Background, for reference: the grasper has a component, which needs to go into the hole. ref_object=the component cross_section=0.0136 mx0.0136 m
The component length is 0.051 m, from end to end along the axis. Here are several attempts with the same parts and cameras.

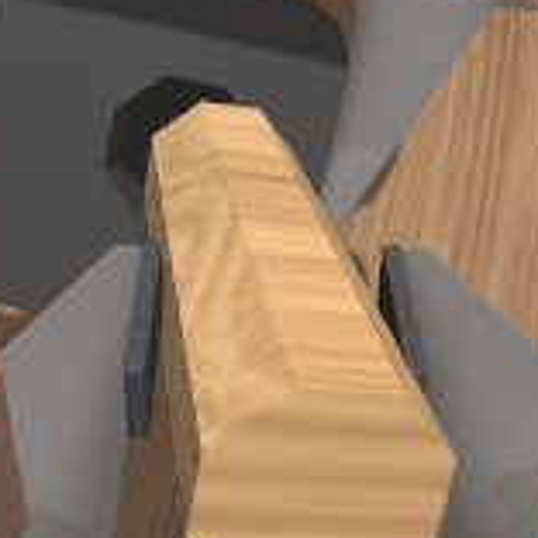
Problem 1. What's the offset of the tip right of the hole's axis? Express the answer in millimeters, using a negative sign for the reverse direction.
4.0
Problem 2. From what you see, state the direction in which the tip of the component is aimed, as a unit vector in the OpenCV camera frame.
[-0.11, -0.34, 0.93]
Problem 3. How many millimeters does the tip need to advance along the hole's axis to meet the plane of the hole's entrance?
Can't tell exactly from nearly end-on: probably 3 to 15 mm. A side view would help.

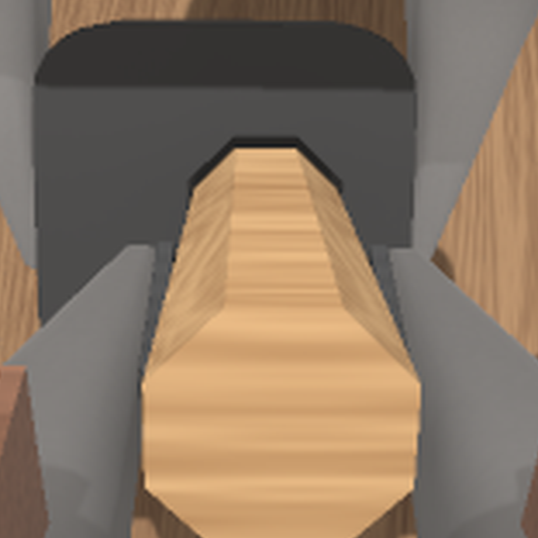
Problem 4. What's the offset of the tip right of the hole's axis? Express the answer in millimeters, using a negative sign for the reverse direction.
0.0
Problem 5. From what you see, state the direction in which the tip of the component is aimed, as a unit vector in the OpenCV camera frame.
[0.02, -0.18, 0.98]
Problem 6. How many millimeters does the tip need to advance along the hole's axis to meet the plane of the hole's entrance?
Can't tell exactly from nearly end-on: probably 0 to 10 mm. A side view would help.

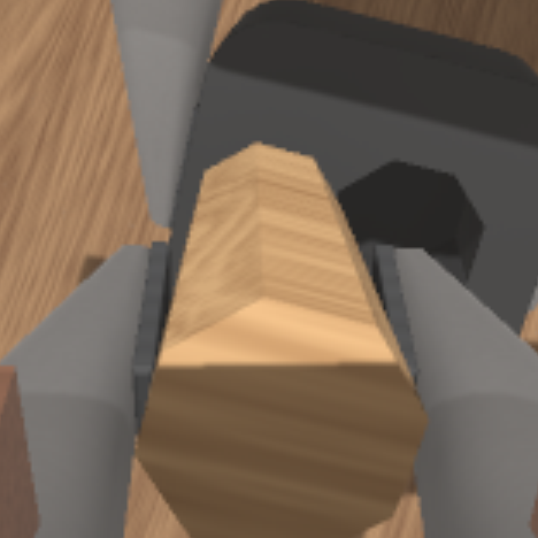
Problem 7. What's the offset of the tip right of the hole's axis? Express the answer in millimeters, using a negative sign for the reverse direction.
-13.7
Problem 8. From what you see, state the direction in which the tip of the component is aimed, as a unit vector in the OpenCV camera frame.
[0.02, -0.18, 0.98]
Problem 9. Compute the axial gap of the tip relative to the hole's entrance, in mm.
3.9 mm

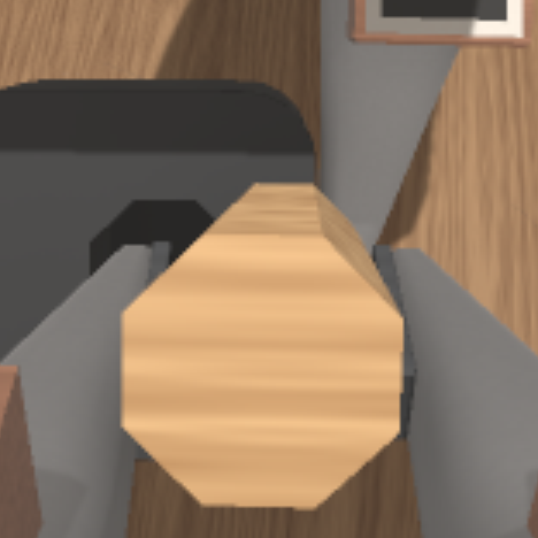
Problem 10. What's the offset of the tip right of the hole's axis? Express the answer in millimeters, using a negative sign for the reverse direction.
11.7
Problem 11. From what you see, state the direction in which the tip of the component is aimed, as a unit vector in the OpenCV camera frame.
[0.07, -0.05, 1.00]
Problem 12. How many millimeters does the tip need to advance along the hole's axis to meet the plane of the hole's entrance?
Can't tell exactly from nearly end-on: probably 0 to 10 mm. A side view would help.

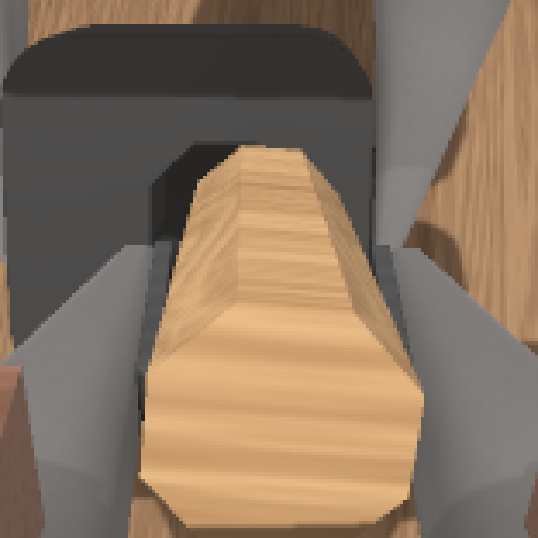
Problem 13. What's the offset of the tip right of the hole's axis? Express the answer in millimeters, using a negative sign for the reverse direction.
4.2
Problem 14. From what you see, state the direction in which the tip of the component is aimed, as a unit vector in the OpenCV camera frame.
[0.02, -0.18, 0.98]
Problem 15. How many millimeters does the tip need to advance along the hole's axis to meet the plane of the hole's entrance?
Can't tell exactly from nearly end-on: probably 1 to 12 mm. A side view would help.

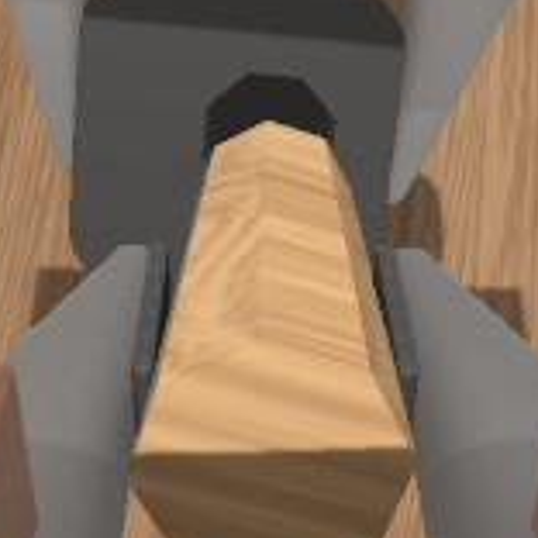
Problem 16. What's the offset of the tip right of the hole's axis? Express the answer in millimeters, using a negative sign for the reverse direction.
0.6
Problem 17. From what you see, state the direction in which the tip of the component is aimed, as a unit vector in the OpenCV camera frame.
[0.04, -0.26, 0.96]
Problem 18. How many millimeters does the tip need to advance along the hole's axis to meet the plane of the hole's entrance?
Can't tell exactly from nearly end-on: probably 18 to 31 mm. A side view would help.

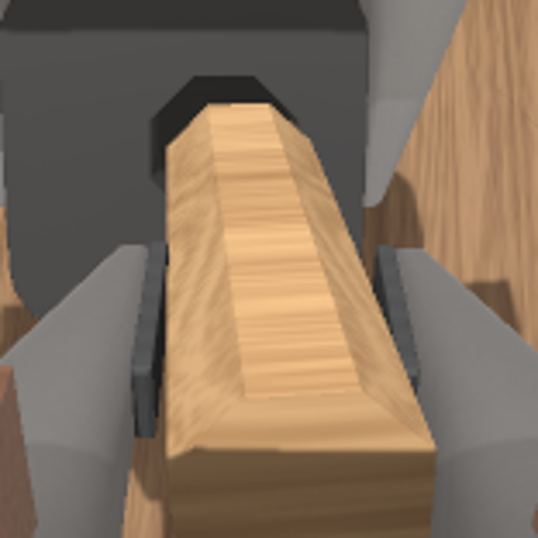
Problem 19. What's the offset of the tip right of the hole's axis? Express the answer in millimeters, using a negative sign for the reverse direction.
1.5
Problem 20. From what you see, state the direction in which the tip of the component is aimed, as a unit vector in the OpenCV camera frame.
[-0.05, -0.35, 0.94]
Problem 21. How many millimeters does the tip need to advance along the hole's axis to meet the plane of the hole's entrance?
Can't tell exactly from nearly end-on: probably 4 to 16 mm. A side view would help.

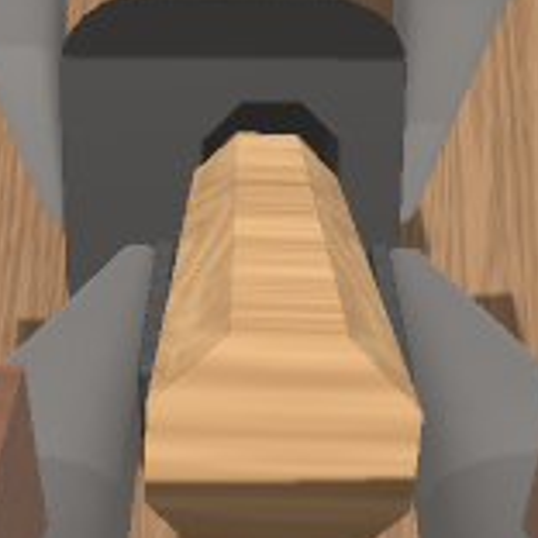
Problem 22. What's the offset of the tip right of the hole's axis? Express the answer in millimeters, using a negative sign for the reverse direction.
-1.6
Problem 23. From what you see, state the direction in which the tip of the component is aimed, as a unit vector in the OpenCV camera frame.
[0.02, -0.23, 0.97]
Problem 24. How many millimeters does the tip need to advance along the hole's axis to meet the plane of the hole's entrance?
Can't tell exactly from nearly end-on: probably 11 to 23 mm. A side view would help.
